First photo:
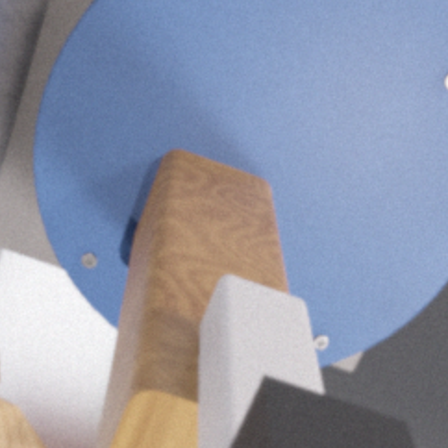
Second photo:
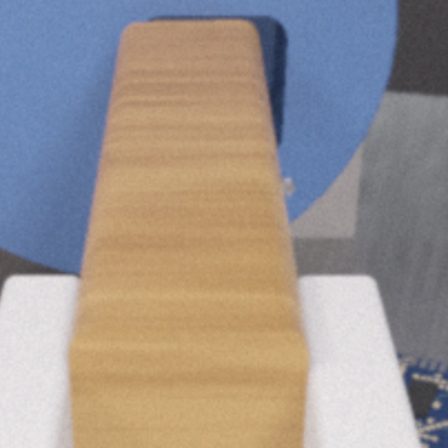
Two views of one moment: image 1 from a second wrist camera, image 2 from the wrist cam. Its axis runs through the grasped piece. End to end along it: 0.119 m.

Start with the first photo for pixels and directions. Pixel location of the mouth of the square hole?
[191, 229]
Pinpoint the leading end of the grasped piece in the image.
[201, 216]
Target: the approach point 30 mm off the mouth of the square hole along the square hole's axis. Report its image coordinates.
[189, 275]
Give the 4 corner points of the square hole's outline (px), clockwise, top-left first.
[154, 149], [273, 193], [225, 303], [112, 263]
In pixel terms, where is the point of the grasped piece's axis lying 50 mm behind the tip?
[199, 298]
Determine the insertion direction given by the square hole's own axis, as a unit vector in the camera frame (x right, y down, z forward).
[0.08, -0.52, 0.85]
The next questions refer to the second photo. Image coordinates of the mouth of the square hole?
[209, 90]
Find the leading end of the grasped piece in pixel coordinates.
[188, 88]
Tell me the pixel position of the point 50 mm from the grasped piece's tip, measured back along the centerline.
[188, 188]
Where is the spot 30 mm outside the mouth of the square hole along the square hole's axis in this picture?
[212, 145]
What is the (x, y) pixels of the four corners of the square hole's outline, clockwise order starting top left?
[134, 16], [289, 14], [281, 160], [135, 160]
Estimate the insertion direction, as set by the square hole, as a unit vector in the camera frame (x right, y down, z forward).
[0.08, -0.52, 0.85]
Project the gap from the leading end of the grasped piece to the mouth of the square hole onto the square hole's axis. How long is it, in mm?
2 mm
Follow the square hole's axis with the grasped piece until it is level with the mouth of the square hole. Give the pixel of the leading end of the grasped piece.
[188, 85]
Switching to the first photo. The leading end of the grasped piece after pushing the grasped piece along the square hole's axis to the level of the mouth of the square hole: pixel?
[201, 214]
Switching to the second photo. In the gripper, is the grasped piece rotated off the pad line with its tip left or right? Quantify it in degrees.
0°
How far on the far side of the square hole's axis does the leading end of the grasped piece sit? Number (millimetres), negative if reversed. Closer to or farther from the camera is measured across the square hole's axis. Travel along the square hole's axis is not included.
-1
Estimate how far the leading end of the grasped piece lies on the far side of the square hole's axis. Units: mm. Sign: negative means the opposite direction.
-1
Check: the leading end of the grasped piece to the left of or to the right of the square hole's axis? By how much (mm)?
Left, 4 mm
